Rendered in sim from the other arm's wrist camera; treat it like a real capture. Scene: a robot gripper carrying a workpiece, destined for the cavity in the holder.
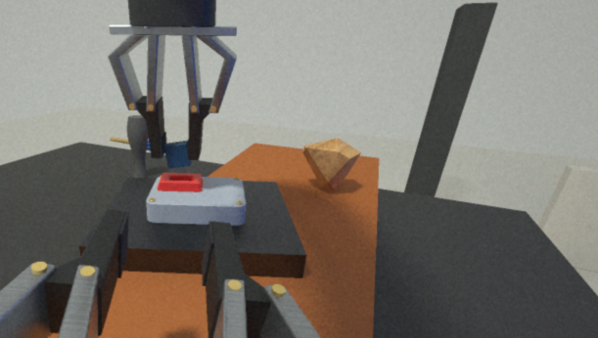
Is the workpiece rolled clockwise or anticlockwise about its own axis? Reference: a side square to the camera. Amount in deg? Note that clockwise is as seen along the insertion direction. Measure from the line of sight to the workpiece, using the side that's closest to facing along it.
clockwise, 12°
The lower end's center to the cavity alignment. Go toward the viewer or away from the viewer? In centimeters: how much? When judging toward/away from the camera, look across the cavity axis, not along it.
Can't tell exactly from this view: somewhere between 0.70 cm toward and 0.50 cm away. A closer look or another angle would help.
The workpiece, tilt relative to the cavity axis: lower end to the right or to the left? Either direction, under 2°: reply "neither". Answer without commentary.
right
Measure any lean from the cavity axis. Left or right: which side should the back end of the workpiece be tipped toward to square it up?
Right
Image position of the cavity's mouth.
(180, 178)
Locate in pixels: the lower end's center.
(180, 165)
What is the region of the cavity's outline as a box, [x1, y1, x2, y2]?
[168, 175, 192, 180]
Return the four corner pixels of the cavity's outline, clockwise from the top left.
(170, 175), (192, 176), (191, 180), (168, 179)
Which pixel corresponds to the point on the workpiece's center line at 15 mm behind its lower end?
(177, 149)
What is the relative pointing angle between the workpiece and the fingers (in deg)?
11°
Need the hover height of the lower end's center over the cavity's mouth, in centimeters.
1.30 cm
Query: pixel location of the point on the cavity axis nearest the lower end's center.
(180, 164)
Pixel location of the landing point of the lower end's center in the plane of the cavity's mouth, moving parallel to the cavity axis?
(180, 179)
